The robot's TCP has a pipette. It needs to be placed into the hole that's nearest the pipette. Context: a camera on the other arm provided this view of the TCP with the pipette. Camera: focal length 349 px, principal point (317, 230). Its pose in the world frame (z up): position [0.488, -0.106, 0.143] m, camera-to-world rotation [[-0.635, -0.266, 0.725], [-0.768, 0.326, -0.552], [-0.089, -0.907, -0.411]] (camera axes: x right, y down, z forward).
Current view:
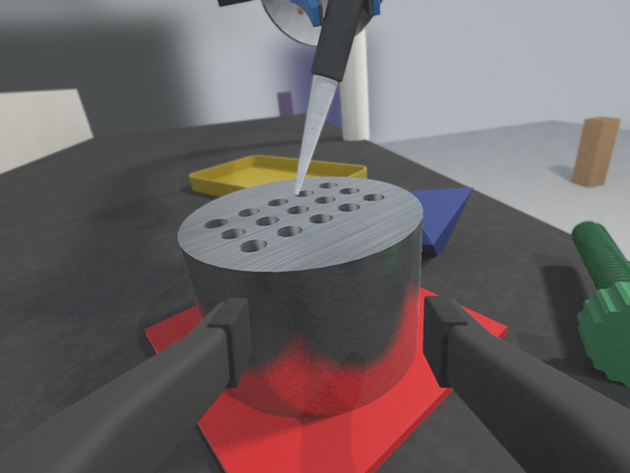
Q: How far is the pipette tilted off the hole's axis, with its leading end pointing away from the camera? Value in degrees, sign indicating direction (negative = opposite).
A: -5
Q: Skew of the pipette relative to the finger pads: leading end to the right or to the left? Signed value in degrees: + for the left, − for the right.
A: 25
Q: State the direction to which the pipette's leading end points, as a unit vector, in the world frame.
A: [0.14, 0.34, -0.93]
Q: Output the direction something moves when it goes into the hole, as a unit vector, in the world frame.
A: [0.00, 0.00, -1.00]
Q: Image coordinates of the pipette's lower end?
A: (296, 194)
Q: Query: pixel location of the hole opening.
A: (297, 209)
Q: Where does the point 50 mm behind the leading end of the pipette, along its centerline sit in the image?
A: (323, 87)
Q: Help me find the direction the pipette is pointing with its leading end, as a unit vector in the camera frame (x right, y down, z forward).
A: [-0.26, 0.92, 0.30]
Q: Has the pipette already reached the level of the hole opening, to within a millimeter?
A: No
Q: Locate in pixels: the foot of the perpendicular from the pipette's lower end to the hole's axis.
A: (295, 192)
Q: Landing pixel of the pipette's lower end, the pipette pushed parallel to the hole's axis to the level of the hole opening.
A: (298, 212)
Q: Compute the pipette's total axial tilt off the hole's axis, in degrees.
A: 21°
